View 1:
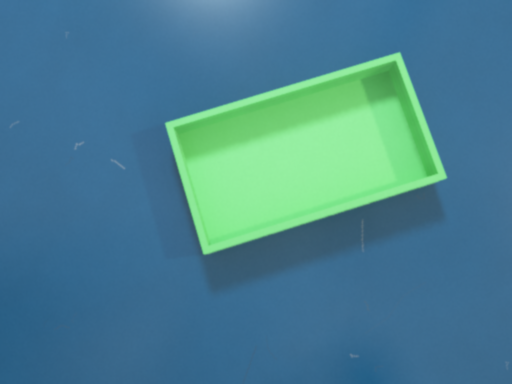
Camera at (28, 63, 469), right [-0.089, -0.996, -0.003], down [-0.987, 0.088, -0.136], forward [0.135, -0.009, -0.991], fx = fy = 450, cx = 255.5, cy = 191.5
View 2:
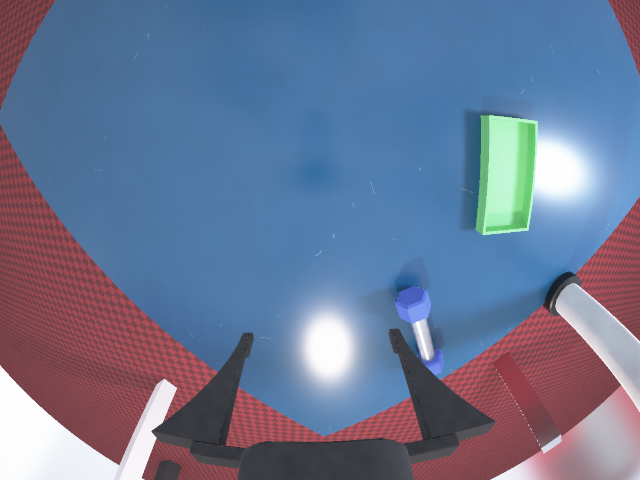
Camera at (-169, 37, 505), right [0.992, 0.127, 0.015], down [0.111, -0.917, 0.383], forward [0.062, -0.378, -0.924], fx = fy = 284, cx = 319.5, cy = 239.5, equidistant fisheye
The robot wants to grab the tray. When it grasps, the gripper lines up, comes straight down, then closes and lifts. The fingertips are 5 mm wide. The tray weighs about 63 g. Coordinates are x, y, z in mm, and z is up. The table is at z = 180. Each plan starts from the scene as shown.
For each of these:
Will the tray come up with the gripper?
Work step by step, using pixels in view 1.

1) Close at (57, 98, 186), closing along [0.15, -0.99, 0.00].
Open fingertips: (139, 226) and (255, 198)
Their height above the table: 6 mm
Way in: clear.
The fingers overlap it by 13 mm from their tips.
Width at the pads: 3 mm
Once gripped, the pads press on it head-on.
Weight: about 63 g
Center of mass: (302, 155), 77 mm horizontally from the middle of where it's gripped
The pads can hold that.
Answer: Yes.

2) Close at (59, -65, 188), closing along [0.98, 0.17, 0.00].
Open fingertips: (436, 130) and (474, 244)
Their height above the table: 8 mm
Way in: clear.
Between the pads: nothing. They close 6 mm to the side of it.
Answer: No.
